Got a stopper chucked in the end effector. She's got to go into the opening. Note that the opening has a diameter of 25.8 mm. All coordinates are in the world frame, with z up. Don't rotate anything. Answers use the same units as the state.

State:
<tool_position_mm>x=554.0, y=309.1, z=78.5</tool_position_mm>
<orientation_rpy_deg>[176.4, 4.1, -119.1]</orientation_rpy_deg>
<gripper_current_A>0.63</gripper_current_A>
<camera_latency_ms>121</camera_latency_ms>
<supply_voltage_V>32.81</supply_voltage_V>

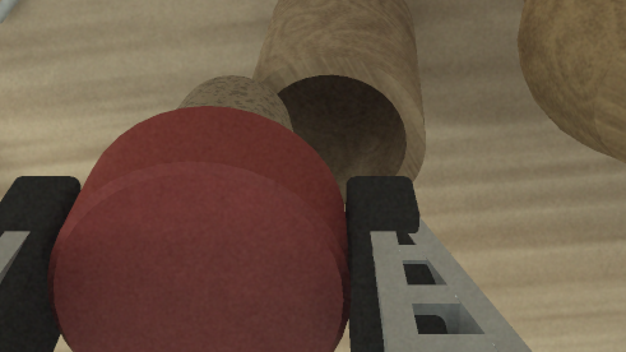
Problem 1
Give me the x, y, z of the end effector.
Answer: x=554.0, y=309.1, z=78.5
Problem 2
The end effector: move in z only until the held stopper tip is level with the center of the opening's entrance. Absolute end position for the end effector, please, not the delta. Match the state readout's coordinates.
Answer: x=554.0, y=309.1, z=76.2
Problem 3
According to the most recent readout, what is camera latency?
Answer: 121 ms
